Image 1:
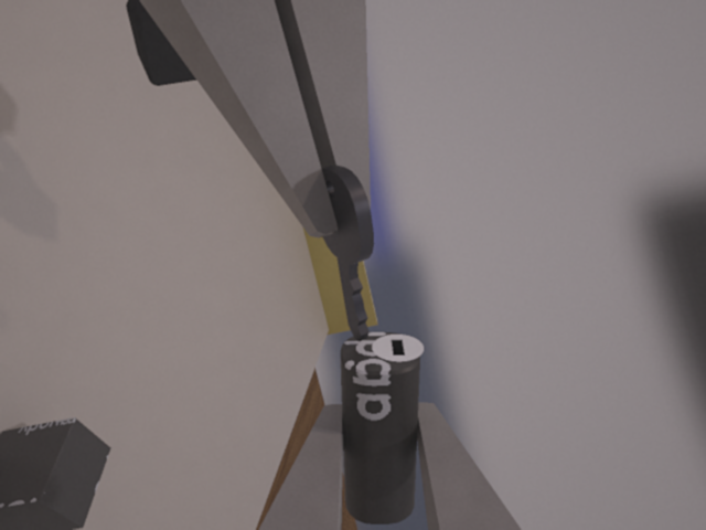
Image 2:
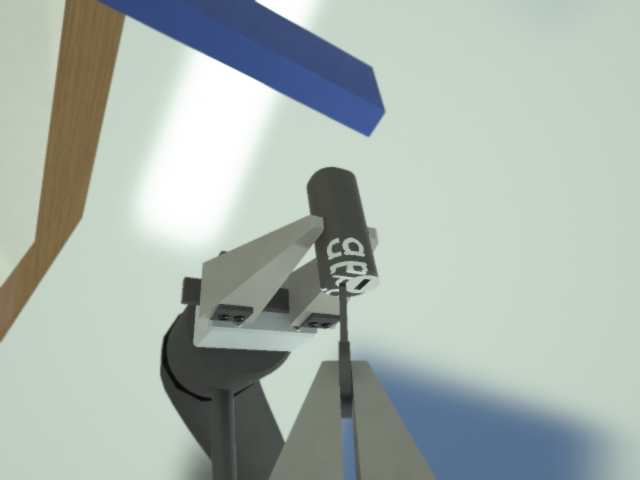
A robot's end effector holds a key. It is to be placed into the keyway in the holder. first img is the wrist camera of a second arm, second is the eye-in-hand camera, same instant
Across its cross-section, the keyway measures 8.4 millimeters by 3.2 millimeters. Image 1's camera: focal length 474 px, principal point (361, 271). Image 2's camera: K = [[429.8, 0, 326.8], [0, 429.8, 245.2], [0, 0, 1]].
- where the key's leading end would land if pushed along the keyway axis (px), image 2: (341, 279)
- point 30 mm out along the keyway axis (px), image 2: (377, 360)
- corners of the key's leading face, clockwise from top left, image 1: (354, 338), (362, 334), (367, 338), (358, 342)
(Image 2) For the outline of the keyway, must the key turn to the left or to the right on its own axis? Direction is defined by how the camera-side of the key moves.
right
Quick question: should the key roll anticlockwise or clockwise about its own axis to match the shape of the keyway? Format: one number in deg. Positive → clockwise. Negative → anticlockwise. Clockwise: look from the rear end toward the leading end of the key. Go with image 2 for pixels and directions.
29
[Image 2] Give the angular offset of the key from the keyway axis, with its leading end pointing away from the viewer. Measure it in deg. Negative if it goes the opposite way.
2
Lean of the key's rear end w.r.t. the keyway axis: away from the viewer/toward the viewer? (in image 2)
toward
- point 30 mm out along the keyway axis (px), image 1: (399, 241)
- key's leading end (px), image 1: (360, 338)
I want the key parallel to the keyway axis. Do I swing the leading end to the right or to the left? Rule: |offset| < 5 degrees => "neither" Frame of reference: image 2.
left
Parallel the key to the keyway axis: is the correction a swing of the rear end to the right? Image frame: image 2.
yes
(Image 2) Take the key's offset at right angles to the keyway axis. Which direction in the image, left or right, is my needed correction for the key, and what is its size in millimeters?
Right, 7 mm
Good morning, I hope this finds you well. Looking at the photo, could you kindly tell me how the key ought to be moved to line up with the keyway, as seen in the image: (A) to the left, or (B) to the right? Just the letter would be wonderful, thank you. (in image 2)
B
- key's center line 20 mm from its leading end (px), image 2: (343, 335)
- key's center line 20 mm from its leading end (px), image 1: (350, 271)
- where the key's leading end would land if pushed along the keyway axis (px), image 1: (361, 345)
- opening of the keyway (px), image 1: (397, 347)
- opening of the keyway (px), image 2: (362, 284)
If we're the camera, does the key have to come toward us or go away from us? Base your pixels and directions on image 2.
away from us
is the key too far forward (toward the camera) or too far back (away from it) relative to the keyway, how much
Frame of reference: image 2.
too far forward, 7 mm
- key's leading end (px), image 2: (342, 284)
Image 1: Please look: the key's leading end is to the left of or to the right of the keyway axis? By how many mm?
10 mm left
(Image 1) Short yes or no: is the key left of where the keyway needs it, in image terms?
Yes
